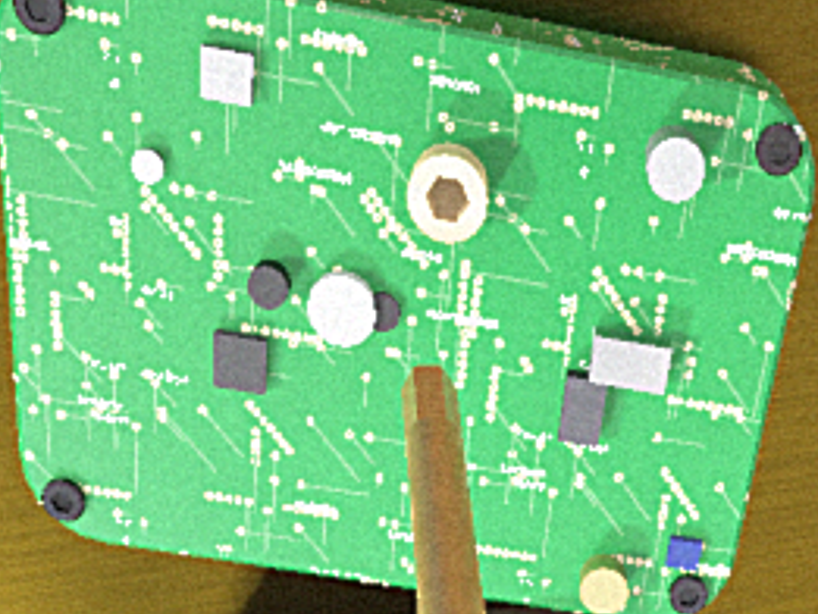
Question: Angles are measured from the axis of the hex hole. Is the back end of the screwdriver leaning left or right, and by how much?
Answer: Right, 5°

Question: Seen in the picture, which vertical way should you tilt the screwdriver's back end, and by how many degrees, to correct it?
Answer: Up, 7°

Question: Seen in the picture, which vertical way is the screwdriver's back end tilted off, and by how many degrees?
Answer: Down, 7°

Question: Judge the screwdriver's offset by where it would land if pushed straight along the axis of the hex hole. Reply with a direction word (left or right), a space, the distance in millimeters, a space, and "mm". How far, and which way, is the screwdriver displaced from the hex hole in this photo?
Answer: right 1.2 mm

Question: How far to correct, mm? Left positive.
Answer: 1.2 mm

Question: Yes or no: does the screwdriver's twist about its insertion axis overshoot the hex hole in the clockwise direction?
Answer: No

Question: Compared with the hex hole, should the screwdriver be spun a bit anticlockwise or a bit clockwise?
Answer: clockwise

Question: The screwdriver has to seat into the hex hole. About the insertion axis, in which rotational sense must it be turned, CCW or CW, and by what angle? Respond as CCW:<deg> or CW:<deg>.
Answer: CW:11
